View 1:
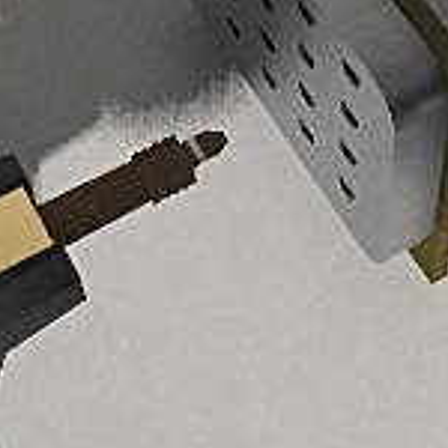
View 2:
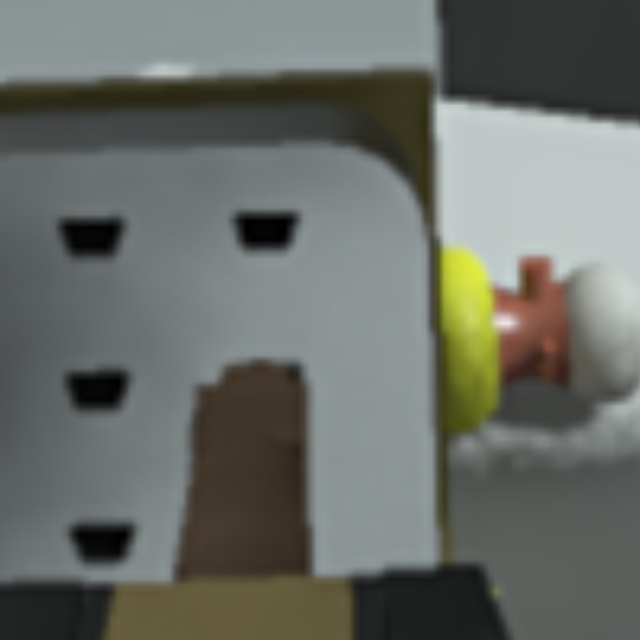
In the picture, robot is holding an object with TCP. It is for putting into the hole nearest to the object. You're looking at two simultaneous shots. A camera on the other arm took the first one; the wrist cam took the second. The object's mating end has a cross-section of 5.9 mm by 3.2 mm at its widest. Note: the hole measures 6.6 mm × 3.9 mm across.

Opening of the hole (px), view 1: (350, 74)
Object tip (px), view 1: (226, 137)
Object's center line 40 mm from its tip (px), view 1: (40, 231)
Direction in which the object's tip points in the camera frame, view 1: [0.86, -0.40, 0.33]
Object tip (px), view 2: (257, 367)
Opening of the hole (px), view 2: (266, 232)
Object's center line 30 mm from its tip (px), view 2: (242, 584)
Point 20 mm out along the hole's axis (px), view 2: (260, 318)
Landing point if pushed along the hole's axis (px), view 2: (266, 232)
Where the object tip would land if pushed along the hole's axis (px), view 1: (350, 74)
